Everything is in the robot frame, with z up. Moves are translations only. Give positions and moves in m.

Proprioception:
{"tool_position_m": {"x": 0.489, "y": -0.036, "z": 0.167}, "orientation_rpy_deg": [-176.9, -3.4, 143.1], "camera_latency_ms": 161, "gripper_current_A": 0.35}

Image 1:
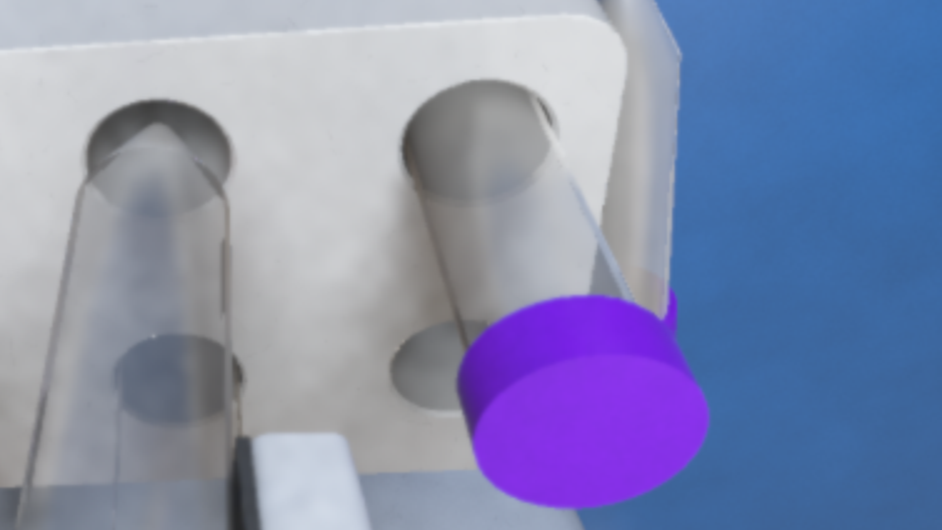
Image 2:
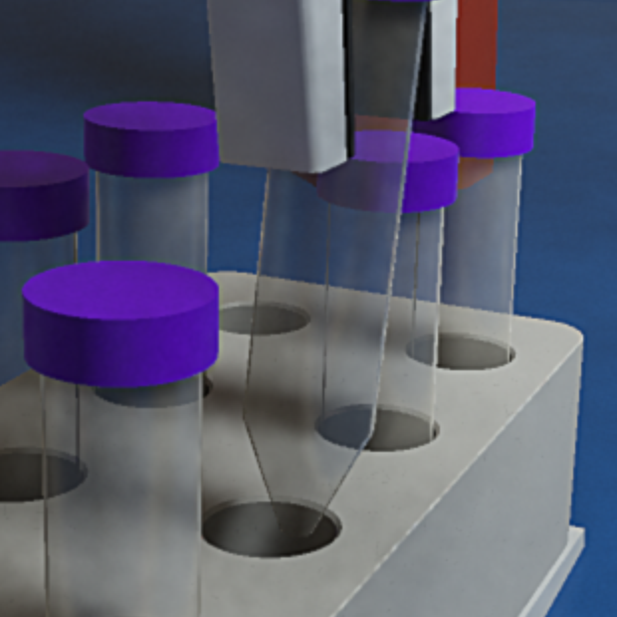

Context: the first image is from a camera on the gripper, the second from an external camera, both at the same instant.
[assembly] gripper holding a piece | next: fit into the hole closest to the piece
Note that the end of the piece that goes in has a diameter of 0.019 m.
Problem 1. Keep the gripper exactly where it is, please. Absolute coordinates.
{"x": 0.489, "y": -0.036, "z": 0.167}
